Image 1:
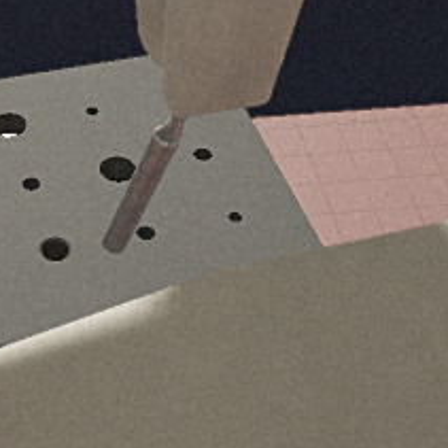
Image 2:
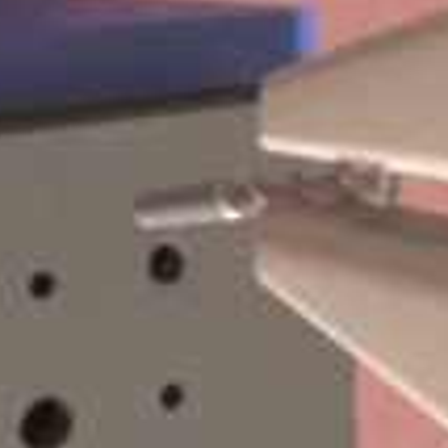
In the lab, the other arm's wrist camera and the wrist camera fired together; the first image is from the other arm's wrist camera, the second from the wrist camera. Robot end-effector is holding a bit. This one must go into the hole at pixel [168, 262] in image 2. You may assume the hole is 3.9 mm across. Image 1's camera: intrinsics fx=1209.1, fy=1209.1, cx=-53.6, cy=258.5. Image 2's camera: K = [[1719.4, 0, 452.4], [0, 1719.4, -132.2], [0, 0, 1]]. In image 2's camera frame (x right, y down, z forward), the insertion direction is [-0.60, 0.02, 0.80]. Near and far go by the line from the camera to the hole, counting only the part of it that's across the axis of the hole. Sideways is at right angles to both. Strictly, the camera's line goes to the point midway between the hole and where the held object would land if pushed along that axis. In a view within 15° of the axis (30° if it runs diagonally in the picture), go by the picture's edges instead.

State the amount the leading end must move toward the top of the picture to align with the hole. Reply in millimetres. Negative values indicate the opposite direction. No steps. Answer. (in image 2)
-4.3
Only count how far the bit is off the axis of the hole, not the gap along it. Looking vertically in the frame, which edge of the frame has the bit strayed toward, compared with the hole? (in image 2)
The top edge
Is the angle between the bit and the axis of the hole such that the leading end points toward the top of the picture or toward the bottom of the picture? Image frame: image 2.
Down
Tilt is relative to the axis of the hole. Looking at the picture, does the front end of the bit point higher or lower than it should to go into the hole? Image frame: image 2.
lower
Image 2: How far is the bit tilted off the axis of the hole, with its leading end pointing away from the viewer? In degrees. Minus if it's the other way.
12
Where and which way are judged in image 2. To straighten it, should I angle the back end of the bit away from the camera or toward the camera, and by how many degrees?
Away from the camera, 12 degrees
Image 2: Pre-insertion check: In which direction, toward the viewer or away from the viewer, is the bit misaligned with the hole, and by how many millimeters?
Toward the viewer, 8.2 mm
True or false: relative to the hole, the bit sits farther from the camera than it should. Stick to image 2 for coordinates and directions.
False
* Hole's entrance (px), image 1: [55, 249]
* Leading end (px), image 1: [113, 244]
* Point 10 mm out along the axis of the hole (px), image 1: [58, 200]
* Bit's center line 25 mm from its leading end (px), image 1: [170, 129]
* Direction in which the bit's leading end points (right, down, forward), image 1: [-0.15, 0.53, 0.83]
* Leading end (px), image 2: [147, 208]
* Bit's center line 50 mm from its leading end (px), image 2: [369, 182]
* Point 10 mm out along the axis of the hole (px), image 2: [217, 279]
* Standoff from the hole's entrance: 7.3 mm
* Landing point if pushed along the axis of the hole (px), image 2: [113, 198]
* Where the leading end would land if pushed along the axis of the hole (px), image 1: [109, 280]
